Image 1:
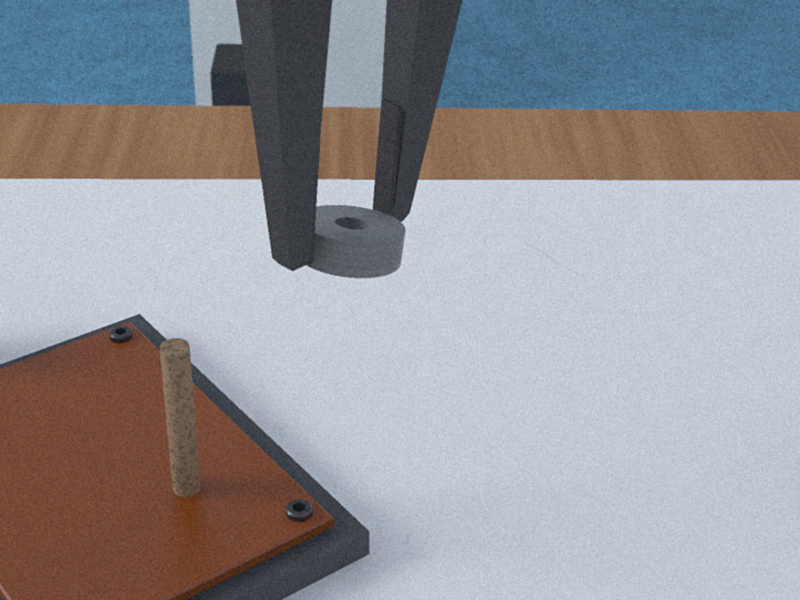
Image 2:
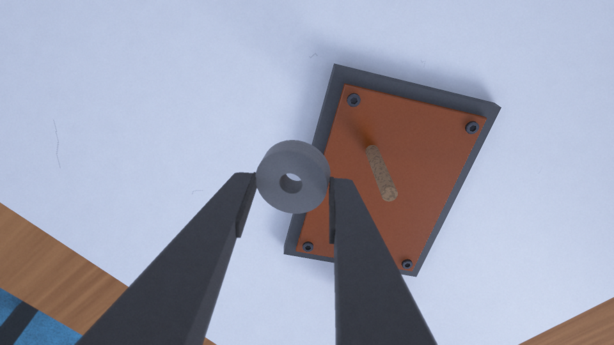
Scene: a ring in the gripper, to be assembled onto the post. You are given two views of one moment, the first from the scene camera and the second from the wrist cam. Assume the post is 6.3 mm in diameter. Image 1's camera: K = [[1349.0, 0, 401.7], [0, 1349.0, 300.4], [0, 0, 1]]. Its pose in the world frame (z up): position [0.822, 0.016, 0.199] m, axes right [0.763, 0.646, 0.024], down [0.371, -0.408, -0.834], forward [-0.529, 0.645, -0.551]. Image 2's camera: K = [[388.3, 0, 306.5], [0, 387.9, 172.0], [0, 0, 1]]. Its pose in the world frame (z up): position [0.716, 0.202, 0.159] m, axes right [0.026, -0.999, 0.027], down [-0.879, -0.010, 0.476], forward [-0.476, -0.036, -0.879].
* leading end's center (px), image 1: (347, 258)
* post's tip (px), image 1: (174, 346)
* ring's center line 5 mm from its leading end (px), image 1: (350, 236)
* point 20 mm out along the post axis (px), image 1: (167, 266)
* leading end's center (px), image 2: (296, 171)
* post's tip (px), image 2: (389, 194)
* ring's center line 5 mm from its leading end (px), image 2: (292, 178)
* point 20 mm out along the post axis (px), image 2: (402, 225)
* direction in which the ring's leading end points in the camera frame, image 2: [0.18, -0.50, 0.85]
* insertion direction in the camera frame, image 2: [-0.03, -0.48, 0.88]
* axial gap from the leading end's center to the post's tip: 12 mm
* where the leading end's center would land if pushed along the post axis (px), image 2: (296, 155)
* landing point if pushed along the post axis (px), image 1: (347, 305)
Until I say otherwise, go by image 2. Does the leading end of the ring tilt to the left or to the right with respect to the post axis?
right
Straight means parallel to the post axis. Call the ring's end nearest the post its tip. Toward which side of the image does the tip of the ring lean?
Right
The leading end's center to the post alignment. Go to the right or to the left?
right
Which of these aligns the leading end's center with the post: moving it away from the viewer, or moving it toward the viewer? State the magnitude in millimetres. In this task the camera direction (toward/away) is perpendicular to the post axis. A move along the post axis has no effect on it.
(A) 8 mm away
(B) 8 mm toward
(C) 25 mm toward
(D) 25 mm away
D
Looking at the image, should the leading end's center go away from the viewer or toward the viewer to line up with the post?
away
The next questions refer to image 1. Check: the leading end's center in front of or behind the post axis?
behind
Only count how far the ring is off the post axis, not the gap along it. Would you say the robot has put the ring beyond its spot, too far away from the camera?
Yes
